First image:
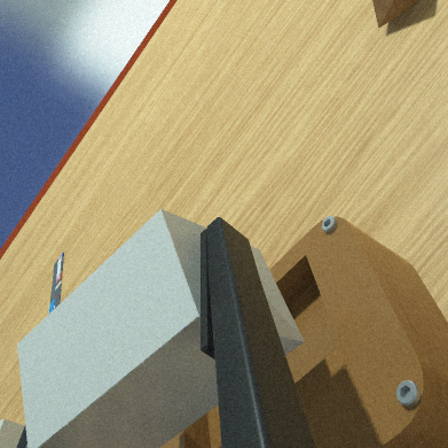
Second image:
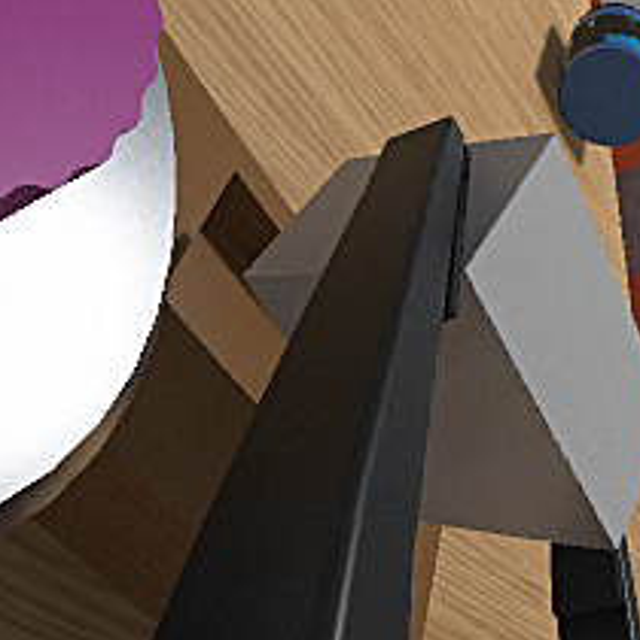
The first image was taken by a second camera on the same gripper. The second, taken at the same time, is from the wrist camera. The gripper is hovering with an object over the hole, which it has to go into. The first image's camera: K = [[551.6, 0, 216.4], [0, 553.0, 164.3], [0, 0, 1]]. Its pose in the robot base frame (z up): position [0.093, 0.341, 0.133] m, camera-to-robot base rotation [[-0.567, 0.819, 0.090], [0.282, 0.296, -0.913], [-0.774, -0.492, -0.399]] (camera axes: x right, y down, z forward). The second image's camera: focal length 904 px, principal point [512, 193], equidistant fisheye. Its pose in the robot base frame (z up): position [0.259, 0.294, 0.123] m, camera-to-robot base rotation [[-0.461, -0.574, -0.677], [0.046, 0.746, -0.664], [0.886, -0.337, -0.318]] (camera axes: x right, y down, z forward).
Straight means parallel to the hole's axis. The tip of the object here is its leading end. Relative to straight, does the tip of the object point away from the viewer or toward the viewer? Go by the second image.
away
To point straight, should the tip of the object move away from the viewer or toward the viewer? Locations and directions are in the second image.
toward
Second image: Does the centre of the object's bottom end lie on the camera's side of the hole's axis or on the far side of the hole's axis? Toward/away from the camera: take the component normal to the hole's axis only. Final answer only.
Camera's side
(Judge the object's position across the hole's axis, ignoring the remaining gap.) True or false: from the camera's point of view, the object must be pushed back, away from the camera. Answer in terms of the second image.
True
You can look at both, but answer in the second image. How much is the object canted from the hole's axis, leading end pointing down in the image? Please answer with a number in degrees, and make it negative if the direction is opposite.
-15.0
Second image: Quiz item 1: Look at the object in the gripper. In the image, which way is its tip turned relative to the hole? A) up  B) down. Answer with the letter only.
A
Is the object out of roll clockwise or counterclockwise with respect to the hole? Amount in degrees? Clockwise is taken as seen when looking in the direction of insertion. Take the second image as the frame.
Clockwise, 1.9 degrees
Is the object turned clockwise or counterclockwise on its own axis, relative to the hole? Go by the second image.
Clockwise
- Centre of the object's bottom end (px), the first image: [205, 351]
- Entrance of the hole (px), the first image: [247, 362]
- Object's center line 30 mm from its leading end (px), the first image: [126, 337]
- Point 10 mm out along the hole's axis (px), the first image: [222, 350]
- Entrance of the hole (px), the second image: [307, 359]
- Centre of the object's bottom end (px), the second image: [380, 349]
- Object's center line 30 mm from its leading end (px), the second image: [531, 355]
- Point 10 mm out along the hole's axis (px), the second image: [352, 345]
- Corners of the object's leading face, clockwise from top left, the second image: [344, 159], [483, 402], [415, 520], [241, 276]
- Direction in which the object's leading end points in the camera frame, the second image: [-0.84, 0.07, 0.54]
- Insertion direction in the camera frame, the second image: [-0.89, 0.34, 0.32]
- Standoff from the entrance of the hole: 16.8 mm
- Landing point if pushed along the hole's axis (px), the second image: [302, 374]
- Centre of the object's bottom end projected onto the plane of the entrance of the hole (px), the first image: [249, 372]
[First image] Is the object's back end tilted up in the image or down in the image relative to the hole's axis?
Down
